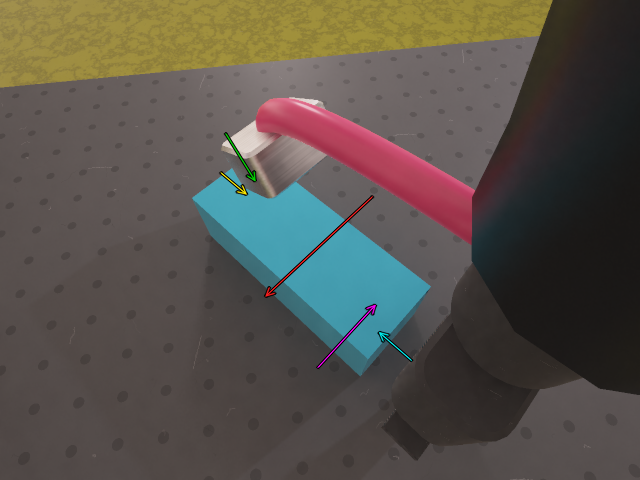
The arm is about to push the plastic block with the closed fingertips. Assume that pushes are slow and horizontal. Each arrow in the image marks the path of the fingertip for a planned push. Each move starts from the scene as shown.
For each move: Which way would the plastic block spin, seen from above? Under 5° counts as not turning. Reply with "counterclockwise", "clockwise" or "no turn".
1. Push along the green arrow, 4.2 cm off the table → no turn
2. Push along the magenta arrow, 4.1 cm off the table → counterclockwise
